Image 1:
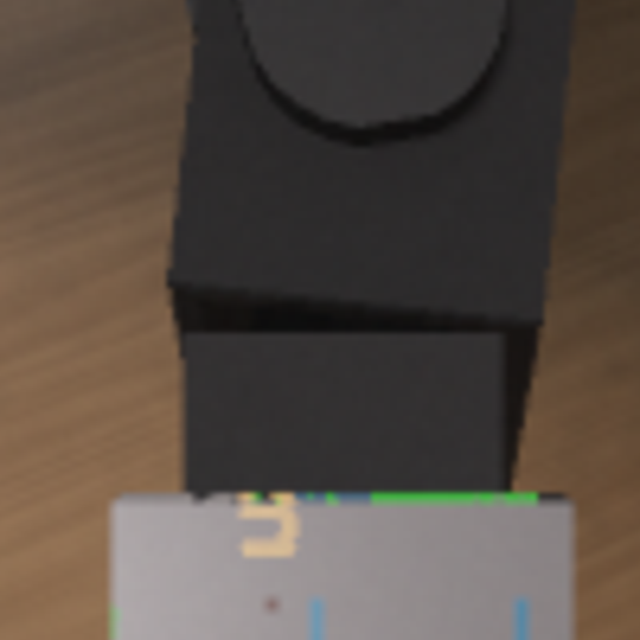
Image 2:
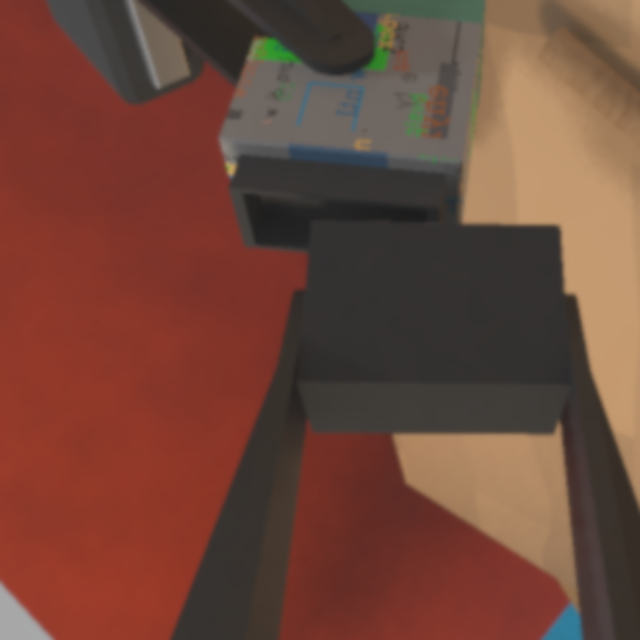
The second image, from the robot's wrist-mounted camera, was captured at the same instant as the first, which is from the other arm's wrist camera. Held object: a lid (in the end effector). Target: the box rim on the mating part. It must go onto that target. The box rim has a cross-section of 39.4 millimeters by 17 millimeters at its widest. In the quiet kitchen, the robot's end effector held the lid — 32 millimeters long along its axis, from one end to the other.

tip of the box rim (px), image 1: (342, 420)
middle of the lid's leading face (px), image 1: (354, 430)
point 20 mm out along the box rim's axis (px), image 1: (340, 85)
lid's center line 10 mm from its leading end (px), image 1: (370, 286)
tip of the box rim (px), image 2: (337, 228)
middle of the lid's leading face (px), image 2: (436, 255)
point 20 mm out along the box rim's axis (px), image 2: (318, 311)
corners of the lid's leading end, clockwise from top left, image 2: (311, 219), (560, 223), (546, 287), (324, 284)
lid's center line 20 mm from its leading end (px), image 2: (435, 349)
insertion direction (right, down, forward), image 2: [0.09, -0.82, 0.56]
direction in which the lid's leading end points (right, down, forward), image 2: [-0.01, -0.89, 0.46]
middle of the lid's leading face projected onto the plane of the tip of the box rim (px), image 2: (438, 240)
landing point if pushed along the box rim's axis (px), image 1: (355, 487)

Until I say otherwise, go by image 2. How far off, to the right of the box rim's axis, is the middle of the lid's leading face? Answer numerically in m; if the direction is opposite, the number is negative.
0.019

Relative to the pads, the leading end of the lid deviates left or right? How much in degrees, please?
0 deg

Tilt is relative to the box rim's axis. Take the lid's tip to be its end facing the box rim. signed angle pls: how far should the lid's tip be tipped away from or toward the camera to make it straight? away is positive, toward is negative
+5°

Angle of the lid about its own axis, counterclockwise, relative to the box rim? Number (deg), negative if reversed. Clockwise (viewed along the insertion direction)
0

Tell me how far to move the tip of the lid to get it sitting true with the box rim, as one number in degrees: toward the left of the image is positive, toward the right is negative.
-7°

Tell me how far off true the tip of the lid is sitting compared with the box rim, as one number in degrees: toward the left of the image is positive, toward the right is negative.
7°
